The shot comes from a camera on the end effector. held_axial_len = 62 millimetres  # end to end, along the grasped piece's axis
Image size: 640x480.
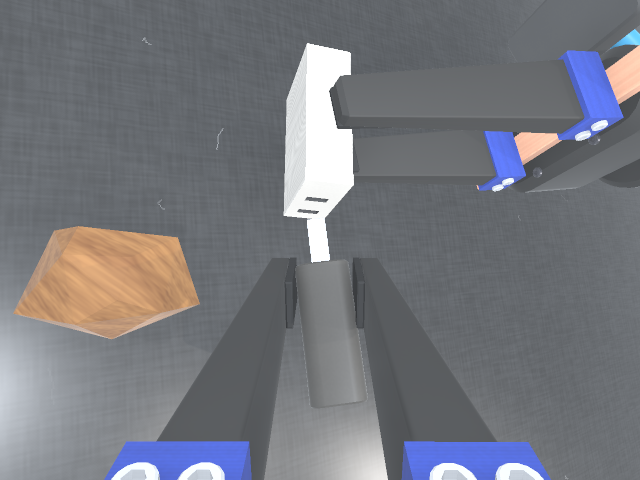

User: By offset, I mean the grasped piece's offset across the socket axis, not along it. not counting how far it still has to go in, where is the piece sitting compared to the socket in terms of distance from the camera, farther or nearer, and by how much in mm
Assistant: nearer, 4.1 mm
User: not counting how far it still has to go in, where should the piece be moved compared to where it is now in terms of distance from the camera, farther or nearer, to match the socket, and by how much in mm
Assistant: farther, 4.1 mm
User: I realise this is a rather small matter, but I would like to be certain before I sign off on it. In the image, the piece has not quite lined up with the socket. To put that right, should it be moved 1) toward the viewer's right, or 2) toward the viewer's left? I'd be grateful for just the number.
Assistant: 2
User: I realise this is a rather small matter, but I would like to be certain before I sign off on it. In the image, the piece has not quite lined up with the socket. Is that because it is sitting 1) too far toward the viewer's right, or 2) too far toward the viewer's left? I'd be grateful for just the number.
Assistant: 1
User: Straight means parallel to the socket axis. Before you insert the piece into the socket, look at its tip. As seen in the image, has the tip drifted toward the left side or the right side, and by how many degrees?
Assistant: The left side, 7 degrees
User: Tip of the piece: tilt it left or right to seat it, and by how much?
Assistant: Right by 7°
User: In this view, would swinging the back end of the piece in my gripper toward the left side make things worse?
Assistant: No
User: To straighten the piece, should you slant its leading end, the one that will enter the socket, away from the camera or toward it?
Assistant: away
